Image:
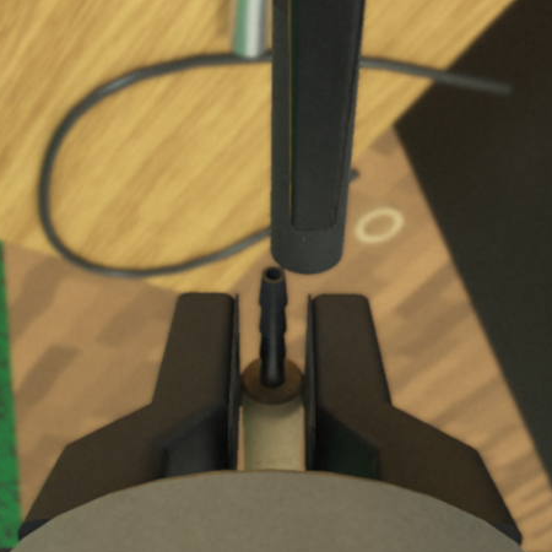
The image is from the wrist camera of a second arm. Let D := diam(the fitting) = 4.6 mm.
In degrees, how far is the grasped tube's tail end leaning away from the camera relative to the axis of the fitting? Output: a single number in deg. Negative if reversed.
0
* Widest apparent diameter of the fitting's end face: 25 px
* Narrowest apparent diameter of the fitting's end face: 18 px
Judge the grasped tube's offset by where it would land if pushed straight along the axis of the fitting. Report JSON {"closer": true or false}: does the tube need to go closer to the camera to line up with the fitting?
{"closer": false}
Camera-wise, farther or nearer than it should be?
Nearer
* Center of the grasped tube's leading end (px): (306, 250)
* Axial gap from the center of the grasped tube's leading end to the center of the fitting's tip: 6.9 mm
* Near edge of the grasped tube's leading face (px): (306, 276)
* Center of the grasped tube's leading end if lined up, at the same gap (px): (273, 240)
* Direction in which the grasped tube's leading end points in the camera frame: [-0.01, 0.67, 0.74]
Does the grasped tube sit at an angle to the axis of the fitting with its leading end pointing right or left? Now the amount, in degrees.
0°
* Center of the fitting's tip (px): (273, 274)
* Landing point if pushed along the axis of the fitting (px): (304, 284)
